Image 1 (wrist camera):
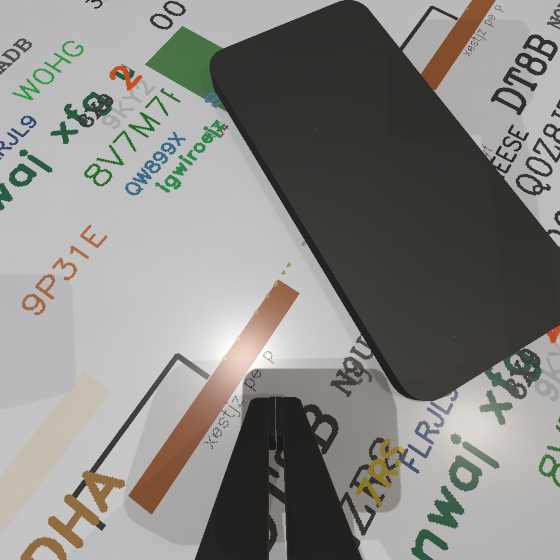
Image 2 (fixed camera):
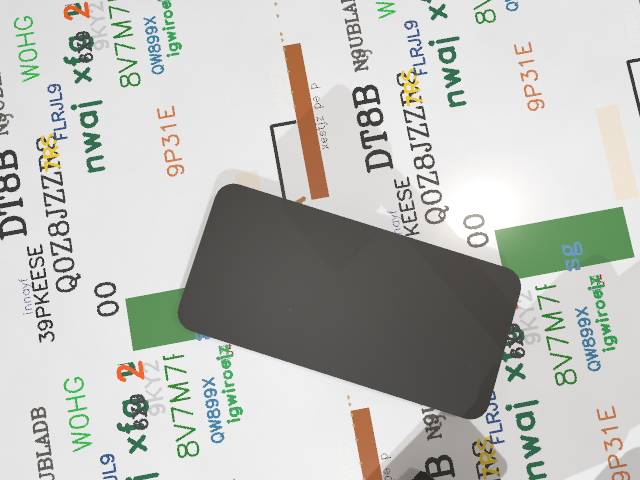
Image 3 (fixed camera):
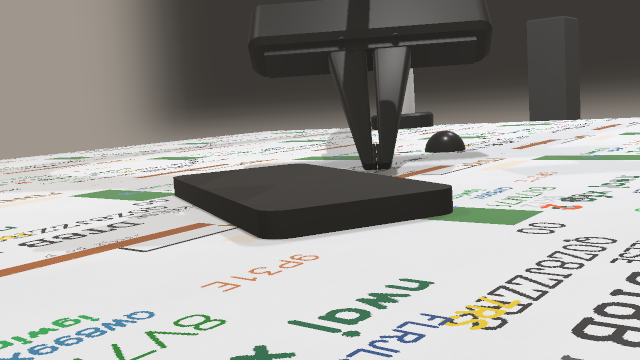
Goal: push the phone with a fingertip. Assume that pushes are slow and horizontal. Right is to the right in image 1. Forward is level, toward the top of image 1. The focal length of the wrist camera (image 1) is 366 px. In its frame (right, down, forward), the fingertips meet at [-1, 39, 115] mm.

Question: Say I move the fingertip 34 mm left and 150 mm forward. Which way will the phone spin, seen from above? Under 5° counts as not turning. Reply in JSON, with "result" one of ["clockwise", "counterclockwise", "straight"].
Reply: {"result": "straight"}
